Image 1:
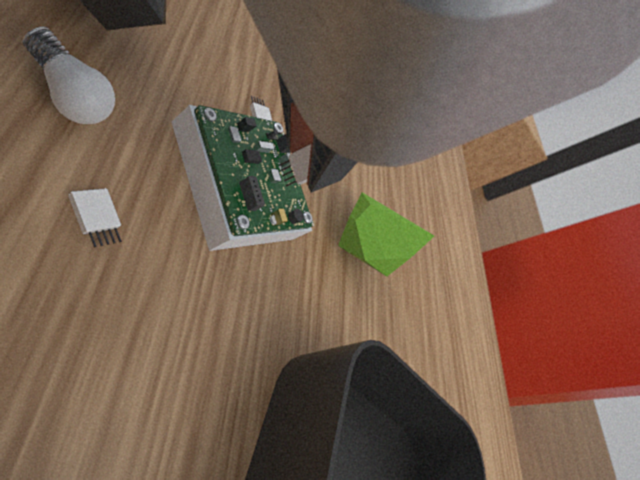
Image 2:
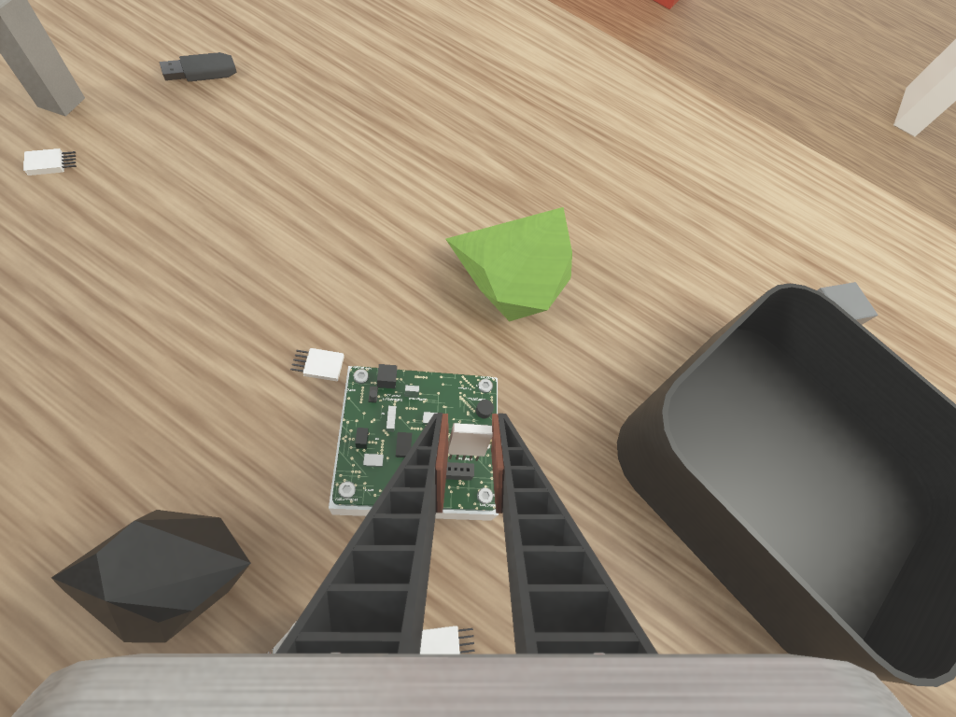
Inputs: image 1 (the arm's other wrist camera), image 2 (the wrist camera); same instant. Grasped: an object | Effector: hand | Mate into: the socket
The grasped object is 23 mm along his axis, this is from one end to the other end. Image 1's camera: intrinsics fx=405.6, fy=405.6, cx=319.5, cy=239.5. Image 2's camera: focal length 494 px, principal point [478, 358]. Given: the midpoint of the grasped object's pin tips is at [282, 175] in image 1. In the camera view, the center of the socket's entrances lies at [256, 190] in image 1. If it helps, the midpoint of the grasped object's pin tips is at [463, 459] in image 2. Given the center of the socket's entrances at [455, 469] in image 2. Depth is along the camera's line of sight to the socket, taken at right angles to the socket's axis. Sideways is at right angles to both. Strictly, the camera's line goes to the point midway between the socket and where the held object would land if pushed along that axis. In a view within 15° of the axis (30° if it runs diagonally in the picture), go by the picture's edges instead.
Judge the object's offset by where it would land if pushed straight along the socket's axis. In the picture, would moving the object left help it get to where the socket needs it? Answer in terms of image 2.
Yes
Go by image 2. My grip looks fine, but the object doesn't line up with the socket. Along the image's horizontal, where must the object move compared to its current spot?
To the left of it.
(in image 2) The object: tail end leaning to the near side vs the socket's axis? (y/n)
no
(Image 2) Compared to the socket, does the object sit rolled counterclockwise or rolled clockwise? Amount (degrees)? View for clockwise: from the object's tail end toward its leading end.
0 deg
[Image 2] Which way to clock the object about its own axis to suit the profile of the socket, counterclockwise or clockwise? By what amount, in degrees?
0 deg
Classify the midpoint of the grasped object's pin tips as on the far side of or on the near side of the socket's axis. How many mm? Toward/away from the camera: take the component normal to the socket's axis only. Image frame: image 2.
0.5 mm to the near side
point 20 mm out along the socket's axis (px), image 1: [285, 173]
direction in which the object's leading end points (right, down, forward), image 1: [-0.86, 0.33, 0.39]
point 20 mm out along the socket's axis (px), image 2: [462, 456]
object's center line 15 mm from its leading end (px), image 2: [469, 439]
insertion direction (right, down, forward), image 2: [-0.17, 0.44, 0.88]
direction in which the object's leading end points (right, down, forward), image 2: [-0.18, 0.62, 0.76]
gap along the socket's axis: 18.6 mm
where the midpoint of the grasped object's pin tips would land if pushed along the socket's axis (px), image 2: [456, 470]
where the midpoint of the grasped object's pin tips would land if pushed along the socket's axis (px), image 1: [256, 191]
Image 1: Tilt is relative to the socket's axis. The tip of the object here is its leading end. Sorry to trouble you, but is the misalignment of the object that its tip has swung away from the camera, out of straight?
No
